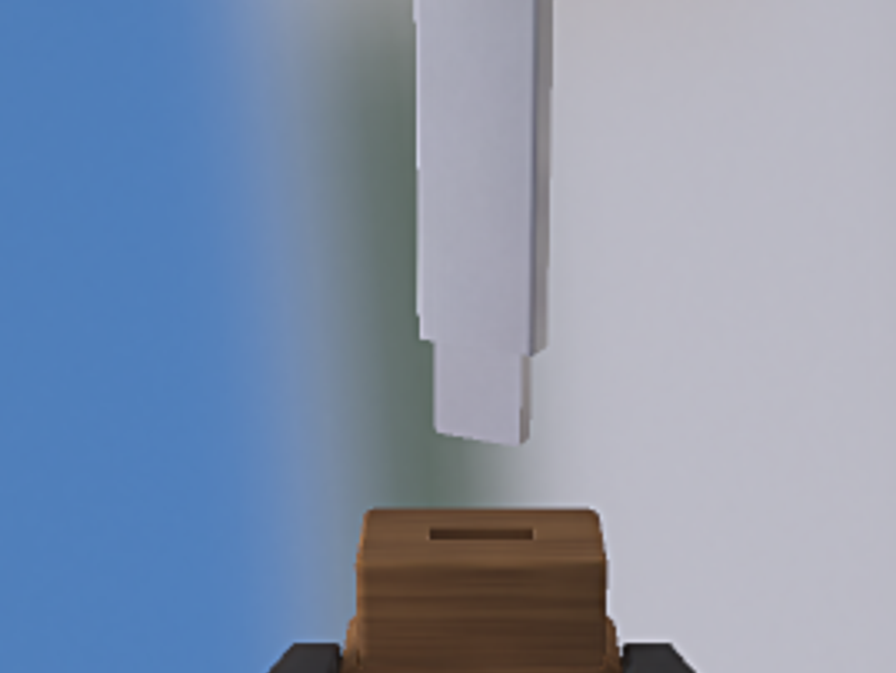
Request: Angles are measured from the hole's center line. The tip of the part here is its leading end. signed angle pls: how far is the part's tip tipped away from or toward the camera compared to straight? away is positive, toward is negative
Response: +4.4°
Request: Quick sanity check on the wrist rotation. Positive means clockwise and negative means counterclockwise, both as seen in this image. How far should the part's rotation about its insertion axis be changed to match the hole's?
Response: -26.0°
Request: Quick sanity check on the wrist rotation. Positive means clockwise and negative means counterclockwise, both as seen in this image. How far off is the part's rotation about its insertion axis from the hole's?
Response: 26.0°
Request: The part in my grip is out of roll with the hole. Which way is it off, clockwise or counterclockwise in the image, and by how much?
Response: Clockwise, by 26.0°.
